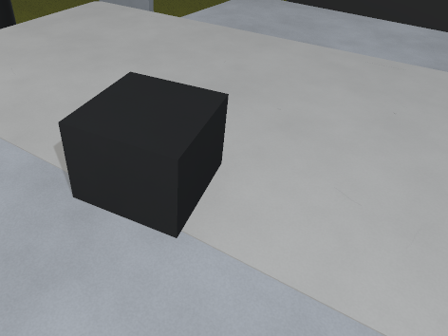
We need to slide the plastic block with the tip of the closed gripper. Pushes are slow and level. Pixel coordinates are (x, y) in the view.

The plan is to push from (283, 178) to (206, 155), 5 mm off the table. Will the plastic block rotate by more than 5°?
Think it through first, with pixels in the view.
In the view, it goes mostly left.
The center of mass is at (150, 145). Projected to the push's height, it's at (151, 170).
The push's line passes above the center of mass.
Pushing left, above the center of mass, turns it counterclockwise.
Answer: Yes
